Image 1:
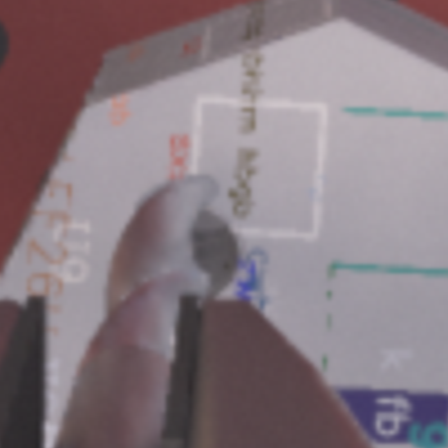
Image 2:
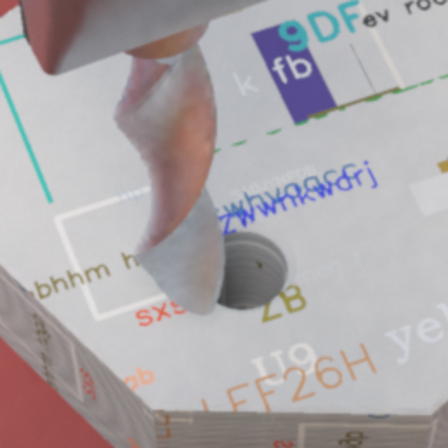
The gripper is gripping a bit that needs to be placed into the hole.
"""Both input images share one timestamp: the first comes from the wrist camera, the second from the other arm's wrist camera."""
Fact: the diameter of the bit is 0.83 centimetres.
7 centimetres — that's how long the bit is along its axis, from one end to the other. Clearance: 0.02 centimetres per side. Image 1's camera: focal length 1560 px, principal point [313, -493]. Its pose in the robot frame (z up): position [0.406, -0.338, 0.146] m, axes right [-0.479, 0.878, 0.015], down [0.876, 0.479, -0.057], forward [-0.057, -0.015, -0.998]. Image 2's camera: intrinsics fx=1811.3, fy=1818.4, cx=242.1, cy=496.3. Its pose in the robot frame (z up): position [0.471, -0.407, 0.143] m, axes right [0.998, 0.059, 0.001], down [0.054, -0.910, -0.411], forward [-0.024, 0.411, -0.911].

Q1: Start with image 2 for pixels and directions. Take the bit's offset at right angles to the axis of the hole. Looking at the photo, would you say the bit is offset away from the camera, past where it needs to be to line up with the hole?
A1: No

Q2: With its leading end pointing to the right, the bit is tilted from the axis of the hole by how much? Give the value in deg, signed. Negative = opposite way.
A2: 1

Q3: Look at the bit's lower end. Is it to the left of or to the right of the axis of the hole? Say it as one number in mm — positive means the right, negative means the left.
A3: -5.7

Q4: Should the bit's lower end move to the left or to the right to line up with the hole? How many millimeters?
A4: right, 5.7 mm

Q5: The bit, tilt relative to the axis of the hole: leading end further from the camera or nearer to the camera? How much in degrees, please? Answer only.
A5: further, 1°

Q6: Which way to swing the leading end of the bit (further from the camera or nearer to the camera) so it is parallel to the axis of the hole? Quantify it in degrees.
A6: nearer, 1°
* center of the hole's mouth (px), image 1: [192, 259]
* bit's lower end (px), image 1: [176, 198]
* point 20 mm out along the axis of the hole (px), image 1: [176, 364]
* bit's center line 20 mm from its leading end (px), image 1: [156, 289]
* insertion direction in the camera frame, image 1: [-0.01, 0.06, 1.00]
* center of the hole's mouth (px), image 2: [242, 265]
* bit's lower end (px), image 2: [181, 284]
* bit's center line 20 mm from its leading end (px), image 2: [169, 163]
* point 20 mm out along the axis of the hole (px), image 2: [242, 141]
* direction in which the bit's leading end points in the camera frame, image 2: [0.02, 0.39, 0.92]
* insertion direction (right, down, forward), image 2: [0.00, 0.41, 0.91]
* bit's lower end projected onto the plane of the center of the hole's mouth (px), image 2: [183, 302]
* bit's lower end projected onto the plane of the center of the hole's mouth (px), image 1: [179, 185]

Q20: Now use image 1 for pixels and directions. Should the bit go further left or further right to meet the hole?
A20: right

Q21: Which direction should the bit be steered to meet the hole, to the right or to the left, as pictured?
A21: It should be steered to the right.
